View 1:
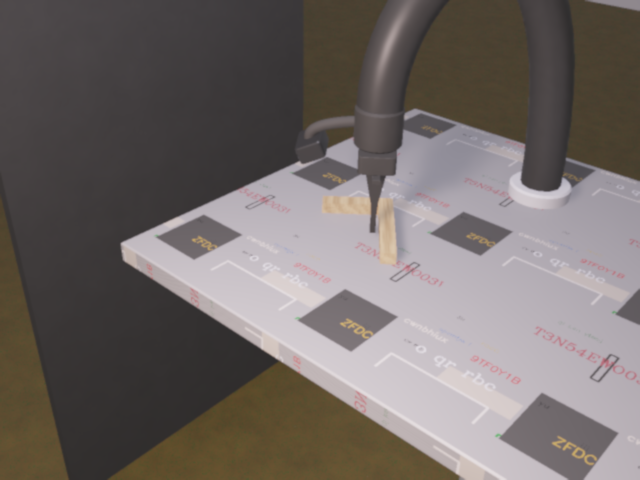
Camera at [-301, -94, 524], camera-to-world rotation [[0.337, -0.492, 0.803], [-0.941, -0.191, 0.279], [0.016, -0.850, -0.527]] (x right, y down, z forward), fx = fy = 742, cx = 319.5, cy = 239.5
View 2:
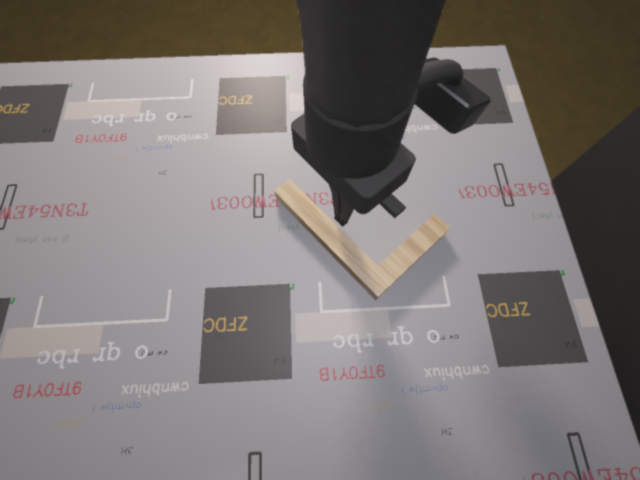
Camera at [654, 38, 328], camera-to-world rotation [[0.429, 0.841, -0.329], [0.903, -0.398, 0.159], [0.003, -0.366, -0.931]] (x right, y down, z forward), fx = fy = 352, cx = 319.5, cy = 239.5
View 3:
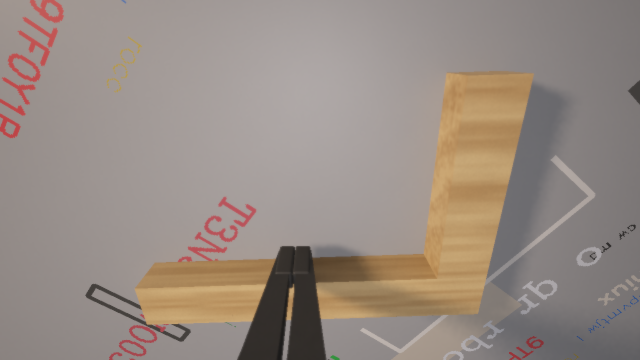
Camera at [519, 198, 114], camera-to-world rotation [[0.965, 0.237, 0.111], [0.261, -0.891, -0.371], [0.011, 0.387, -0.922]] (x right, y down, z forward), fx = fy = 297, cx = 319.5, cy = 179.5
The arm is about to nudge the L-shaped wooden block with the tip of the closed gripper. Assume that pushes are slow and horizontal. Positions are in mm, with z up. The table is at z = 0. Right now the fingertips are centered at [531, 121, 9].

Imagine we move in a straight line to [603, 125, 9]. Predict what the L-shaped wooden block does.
It slides along with almost no turn.

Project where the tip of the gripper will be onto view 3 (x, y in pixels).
[455, 279]

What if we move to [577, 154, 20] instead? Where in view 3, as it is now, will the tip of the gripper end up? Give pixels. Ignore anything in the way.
[435, 225]
